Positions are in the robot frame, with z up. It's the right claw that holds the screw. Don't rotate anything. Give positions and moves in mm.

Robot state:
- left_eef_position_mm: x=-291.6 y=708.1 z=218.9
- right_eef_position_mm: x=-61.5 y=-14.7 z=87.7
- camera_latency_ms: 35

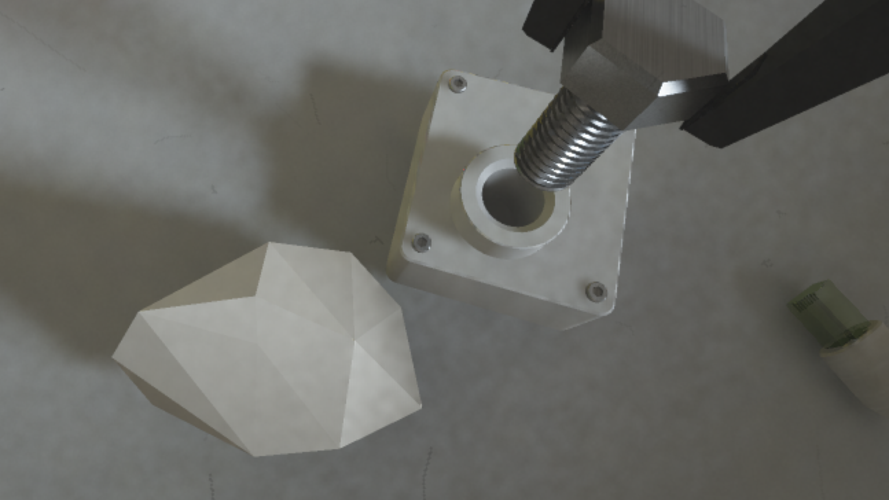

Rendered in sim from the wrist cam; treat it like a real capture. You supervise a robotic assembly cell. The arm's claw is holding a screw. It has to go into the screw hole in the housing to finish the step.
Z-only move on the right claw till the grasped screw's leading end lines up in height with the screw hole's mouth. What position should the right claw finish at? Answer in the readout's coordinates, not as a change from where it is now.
x=-61.5 y=-14.7 z=75.5
